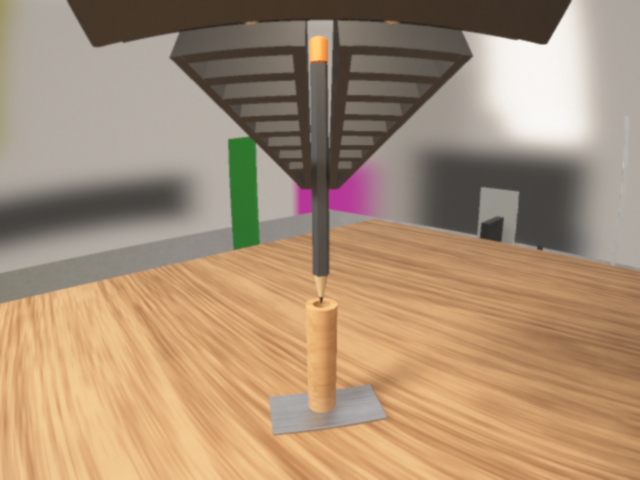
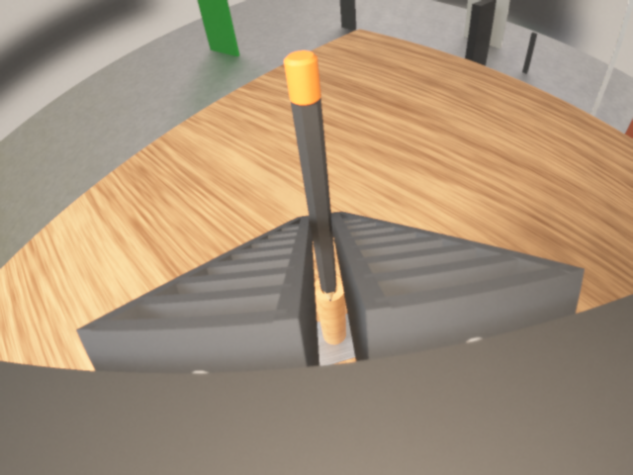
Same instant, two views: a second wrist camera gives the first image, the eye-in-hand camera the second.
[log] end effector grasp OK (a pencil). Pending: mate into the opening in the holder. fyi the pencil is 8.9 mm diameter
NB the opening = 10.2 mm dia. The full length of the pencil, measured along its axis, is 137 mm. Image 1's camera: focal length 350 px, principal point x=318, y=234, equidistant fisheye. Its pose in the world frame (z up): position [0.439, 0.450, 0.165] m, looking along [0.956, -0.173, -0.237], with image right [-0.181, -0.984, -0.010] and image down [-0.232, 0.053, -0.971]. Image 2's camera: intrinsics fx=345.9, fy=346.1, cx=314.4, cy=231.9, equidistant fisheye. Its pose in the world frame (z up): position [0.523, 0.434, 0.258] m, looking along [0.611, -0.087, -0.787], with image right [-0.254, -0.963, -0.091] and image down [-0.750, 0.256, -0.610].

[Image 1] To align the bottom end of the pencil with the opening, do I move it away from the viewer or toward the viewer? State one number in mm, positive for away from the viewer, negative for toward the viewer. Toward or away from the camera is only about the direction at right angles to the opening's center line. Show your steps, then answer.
Image 1: leading end at x=321, y=303, opening at x=321, y=304
Image 2: leading end at x=330, y=300, opening at x=329, y=287
Let g be the gap along the axis, d the offset away from image 1's camera, and s the offset to the right in image 1
s ≈ -0.1 mm
In image 1 it looks 0.5 mm out along the axis: 0.91 g + 0.42 d = 0.5
In image 2 it looks -7.4 mm out along the axis: 0.48 g + 0.88 d - 0.01 s = -7.4
Solving: g = 5.9 mm, d = -11.6 mm
Final answer: 11.6
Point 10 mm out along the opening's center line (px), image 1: x=321, y=288
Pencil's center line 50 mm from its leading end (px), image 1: x=320, y=210
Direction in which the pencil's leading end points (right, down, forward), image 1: [0.01, 0.97, 0.24]
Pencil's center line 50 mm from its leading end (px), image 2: x=324, y=249
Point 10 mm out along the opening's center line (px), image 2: x=328, y=279
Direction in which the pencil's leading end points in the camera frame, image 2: [0.09, 0.61, 0.79]
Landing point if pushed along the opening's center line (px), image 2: x=331, y=305
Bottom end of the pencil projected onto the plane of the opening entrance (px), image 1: x=321, y=313
